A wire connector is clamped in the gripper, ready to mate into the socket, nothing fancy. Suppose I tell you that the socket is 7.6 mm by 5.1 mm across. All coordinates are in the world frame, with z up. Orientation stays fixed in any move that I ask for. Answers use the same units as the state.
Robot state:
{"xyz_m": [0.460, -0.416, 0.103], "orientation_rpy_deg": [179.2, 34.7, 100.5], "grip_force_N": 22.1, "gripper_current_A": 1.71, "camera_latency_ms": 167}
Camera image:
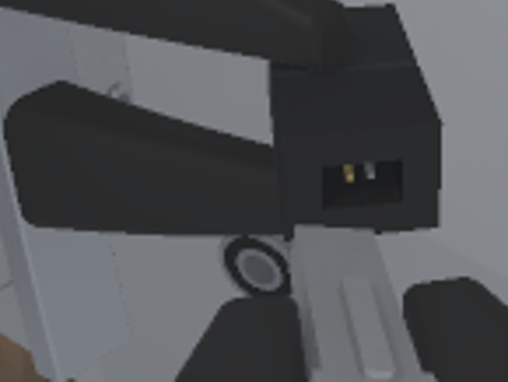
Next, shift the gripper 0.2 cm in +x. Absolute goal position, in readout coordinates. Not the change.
[0.462, -0.416, 0.103]
